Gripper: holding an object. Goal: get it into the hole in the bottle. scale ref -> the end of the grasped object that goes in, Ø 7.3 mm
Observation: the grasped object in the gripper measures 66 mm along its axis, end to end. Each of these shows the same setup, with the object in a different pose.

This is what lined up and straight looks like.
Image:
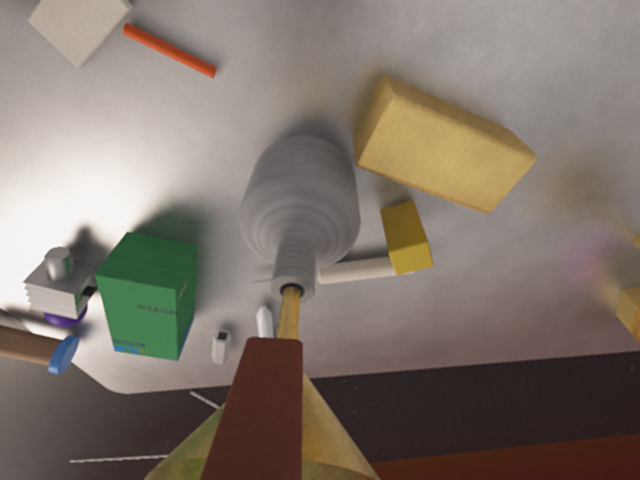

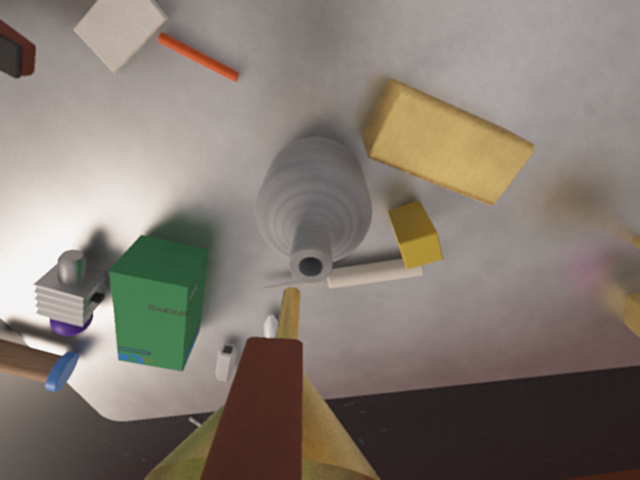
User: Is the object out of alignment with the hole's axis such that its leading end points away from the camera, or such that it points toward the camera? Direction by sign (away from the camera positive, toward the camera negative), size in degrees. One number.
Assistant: -7
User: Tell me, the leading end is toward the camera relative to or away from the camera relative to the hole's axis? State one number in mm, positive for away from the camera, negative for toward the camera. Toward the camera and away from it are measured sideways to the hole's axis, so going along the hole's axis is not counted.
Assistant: 5.8
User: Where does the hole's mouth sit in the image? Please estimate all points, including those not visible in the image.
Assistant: (310, 266)
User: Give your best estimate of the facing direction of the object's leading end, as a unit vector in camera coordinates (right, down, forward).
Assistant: [0.02, -0.64, 0.76]

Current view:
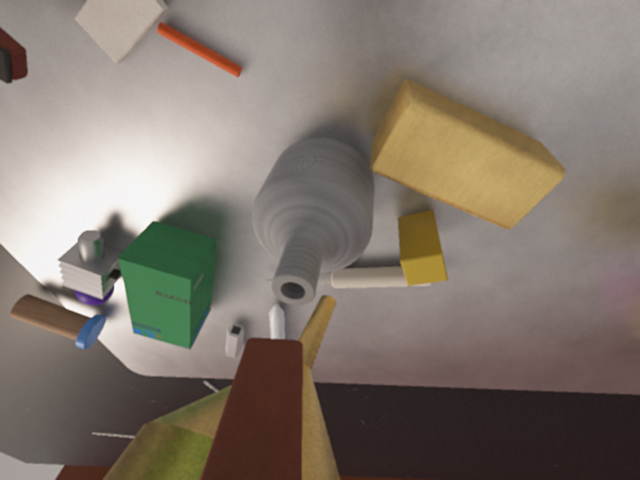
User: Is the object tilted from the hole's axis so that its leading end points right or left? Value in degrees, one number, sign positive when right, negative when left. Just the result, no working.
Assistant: 12
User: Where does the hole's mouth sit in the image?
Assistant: (292, 291)
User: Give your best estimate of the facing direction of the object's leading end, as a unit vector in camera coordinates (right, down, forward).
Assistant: [0.34, -0.58, 0.74]

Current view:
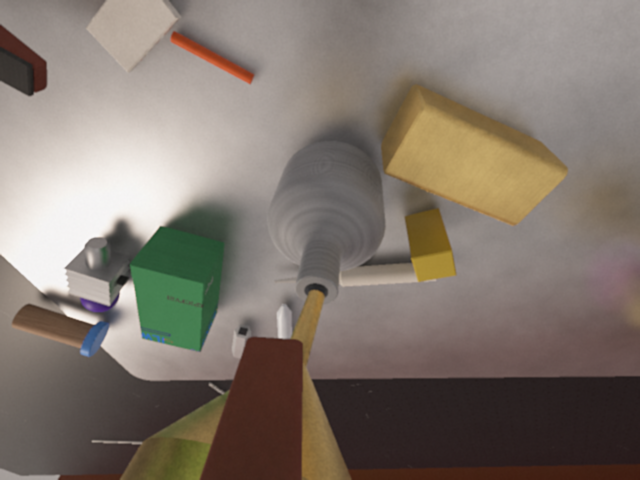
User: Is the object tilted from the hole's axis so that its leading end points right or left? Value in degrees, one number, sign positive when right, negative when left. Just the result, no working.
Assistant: 8
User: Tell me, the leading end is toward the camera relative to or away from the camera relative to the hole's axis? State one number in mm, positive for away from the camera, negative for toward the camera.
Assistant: -2.8
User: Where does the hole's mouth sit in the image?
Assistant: (316, 291)
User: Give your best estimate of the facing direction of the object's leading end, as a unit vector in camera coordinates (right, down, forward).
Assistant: [0.24, -0.61, 0.75]

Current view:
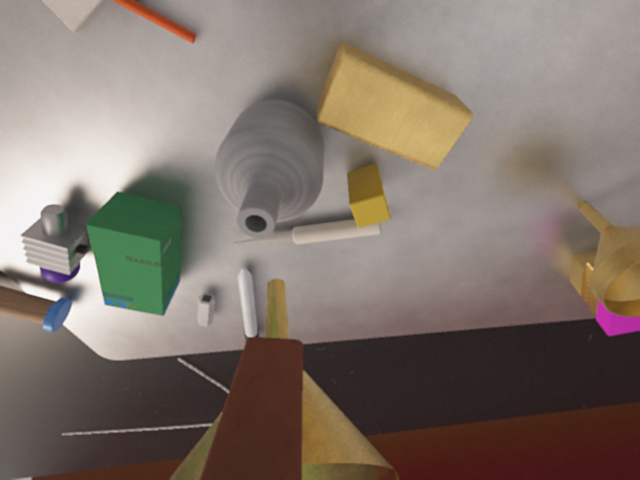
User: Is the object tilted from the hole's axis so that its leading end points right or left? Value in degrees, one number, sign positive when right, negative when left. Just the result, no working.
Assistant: -9
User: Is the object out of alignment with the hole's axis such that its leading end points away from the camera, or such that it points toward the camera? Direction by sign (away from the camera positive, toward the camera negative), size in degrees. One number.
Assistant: -2
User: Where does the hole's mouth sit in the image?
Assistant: (255, 223)
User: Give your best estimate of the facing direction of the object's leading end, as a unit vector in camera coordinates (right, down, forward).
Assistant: [-0.11, -0.70, 0.71]

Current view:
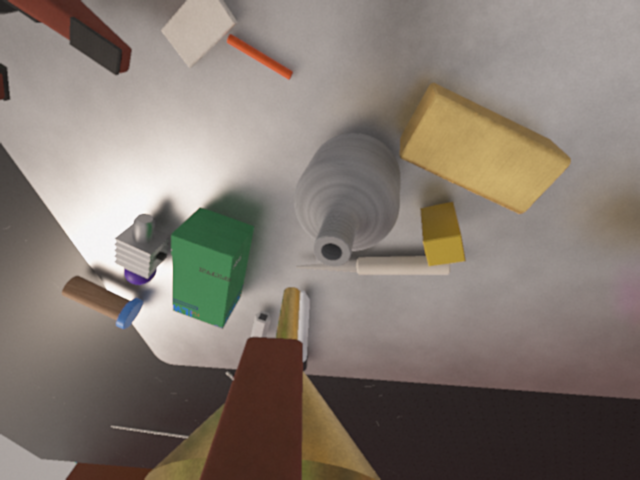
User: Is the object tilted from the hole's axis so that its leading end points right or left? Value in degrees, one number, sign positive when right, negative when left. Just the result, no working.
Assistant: -11
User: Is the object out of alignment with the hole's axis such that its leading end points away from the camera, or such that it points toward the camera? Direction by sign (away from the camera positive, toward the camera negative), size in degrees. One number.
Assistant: -2
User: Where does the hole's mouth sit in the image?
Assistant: (331, 252)
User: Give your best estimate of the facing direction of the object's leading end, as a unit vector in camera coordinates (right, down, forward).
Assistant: [0.02, -0.64, 0.76]
